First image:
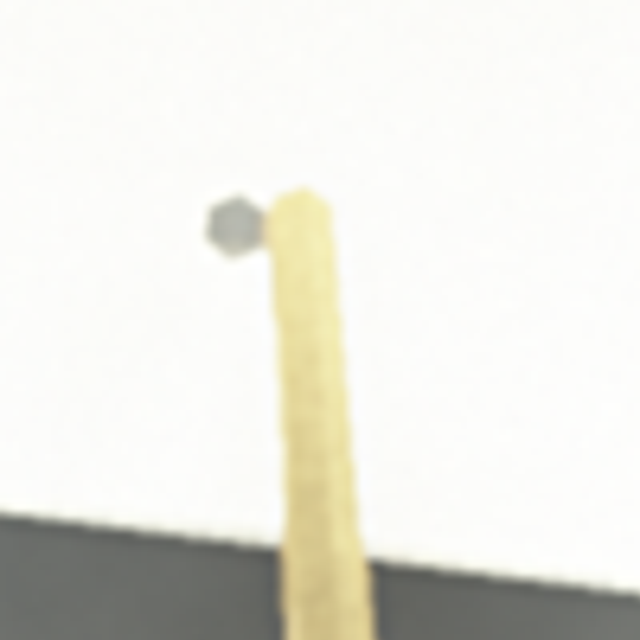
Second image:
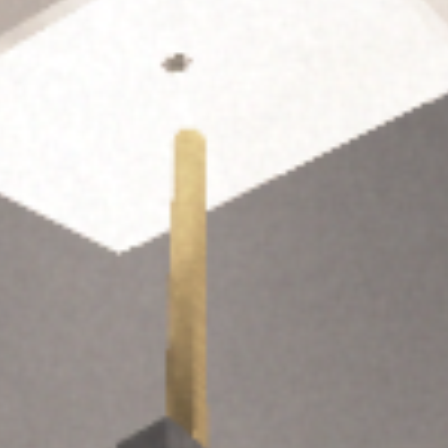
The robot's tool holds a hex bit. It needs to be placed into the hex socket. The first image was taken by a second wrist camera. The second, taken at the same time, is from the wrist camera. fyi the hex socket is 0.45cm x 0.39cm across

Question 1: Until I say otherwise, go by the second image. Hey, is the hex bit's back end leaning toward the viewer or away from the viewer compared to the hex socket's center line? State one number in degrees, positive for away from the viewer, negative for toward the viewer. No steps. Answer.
-20
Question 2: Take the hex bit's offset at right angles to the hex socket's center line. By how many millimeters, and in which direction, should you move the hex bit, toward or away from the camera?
3.4 mm toward the camera
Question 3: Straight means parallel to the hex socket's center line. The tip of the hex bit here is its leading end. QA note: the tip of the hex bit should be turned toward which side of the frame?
Left
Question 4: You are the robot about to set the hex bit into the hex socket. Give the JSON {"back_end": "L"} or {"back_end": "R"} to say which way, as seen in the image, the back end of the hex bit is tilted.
{"back_end": "L"}
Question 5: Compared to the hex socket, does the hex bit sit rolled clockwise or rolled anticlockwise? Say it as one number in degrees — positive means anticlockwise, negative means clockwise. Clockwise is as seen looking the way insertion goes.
2
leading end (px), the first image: x=299, y=212
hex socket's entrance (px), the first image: x=235, y=227
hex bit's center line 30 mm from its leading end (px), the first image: x=323, y=547
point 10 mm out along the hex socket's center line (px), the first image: x=262, y=266
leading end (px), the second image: x=189, y=137
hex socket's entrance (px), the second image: x=176, y=63
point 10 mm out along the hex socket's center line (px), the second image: x=188, y=130
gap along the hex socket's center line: 8.9 mm
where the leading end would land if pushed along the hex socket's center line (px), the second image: x=178, y=78
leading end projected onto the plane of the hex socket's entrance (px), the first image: x=273, y=181
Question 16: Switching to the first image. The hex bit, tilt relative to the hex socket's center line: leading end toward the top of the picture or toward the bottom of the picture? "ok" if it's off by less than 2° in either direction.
up
